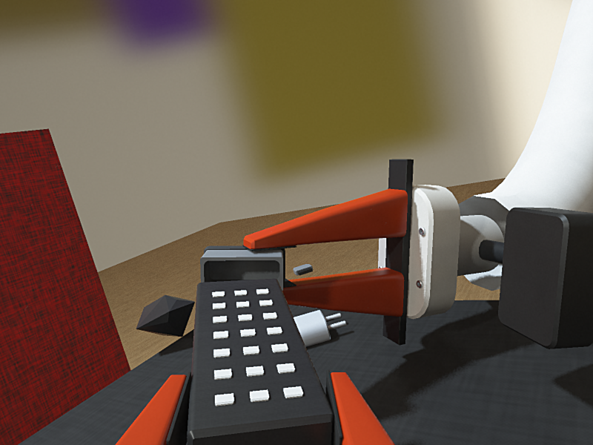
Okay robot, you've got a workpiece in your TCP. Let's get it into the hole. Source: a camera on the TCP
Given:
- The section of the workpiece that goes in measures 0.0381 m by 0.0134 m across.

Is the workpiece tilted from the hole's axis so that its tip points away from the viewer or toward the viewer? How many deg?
3 degrees toward
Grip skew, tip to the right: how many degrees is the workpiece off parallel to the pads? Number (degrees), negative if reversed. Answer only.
-9
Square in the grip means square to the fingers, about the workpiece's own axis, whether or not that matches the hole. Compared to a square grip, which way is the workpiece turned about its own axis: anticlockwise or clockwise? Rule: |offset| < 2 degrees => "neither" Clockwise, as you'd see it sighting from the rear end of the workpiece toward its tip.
neither
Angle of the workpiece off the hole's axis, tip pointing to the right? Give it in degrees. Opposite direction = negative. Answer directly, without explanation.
-10
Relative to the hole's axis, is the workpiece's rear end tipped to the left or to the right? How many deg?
10 degrees right
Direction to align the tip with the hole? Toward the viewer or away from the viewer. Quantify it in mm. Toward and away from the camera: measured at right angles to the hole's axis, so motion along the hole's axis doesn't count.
2.2 mm toward
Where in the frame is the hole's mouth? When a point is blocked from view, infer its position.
(242, 274)
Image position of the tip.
(238, 292)
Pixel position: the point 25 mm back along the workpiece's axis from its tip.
(242, 315)
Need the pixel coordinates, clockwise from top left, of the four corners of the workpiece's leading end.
(200, 284), (275, 280), (274, 300), (200, 305)
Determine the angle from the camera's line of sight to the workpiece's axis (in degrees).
23
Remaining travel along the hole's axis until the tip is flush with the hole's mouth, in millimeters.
24.2 mm
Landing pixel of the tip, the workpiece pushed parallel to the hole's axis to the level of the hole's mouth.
(242, 278)
